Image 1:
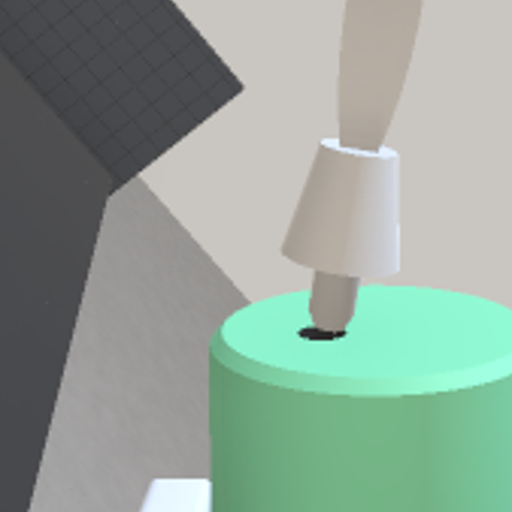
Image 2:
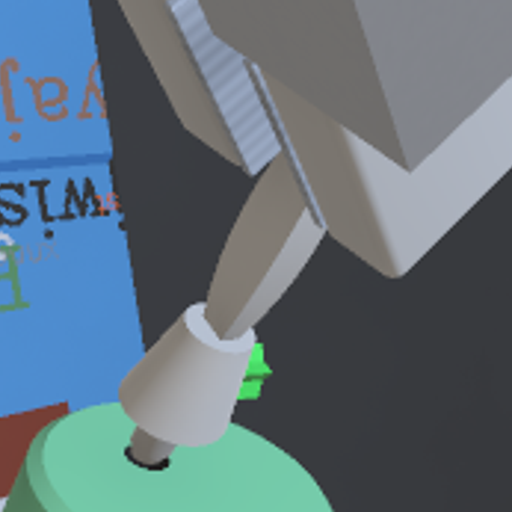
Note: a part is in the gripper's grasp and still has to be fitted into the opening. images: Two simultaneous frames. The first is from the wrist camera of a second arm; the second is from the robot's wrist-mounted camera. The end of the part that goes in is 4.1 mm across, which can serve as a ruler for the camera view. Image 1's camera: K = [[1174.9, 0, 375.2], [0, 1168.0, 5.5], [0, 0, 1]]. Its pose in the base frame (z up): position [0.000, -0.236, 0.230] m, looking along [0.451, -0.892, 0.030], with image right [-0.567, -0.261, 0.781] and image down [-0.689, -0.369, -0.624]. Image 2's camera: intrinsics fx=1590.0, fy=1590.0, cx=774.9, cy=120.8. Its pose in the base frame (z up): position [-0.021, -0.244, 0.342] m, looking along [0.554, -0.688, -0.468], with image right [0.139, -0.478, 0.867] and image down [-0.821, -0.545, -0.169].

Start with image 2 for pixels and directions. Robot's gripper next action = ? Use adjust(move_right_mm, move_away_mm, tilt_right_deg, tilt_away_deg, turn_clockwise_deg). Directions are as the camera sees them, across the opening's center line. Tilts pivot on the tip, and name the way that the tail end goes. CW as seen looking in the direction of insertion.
adjust(0.2, 1.1, -5, 8, 0)
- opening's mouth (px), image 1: (322, 332)
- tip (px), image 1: (328, 326)
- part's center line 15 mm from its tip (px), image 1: (356, 162)
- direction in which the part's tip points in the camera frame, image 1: [-0.17, 0.98, 0.06]
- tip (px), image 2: (145, 454)
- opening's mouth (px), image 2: (147, 457)
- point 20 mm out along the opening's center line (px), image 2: (225, 280)
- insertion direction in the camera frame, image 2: [-0.45, 0.88, 0.19]
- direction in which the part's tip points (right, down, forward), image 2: [-0.54, 0.79, 0.29]
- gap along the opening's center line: 1 mm
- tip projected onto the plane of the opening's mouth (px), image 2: (142, 461)
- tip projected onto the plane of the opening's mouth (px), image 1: (328, 335)
